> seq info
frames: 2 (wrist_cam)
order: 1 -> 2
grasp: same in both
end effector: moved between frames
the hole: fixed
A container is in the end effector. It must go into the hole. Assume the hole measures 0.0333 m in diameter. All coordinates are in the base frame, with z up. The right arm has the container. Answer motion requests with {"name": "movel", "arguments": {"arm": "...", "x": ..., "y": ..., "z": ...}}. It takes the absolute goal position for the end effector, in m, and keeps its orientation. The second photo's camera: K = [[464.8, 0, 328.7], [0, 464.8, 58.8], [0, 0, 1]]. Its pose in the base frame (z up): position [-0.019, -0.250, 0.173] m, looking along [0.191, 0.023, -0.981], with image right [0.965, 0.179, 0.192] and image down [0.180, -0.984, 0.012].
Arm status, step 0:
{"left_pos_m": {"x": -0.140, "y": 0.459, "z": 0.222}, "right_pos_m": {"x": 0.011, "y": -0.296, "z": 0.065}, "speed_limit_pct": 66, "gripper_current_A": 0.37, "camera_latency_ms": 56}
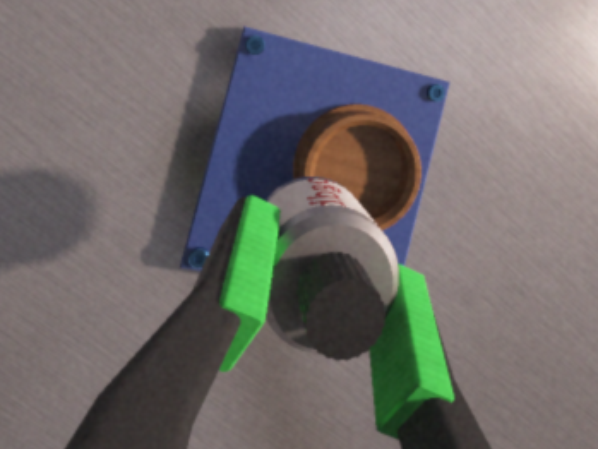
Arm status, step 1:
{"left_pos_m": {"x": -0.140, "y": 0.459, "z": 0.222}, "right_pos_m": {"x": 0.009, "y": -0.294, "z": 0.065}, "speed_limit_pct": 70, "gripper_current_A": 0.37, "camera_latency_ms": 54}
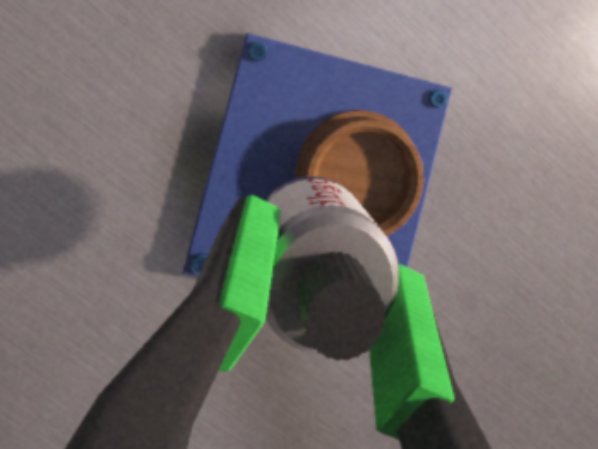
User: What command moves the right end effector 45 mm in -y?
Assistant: {"name": "movel", "arguments": {"arm": "right", "x": 0.009, "y": -0.339, "z": 0.065}}
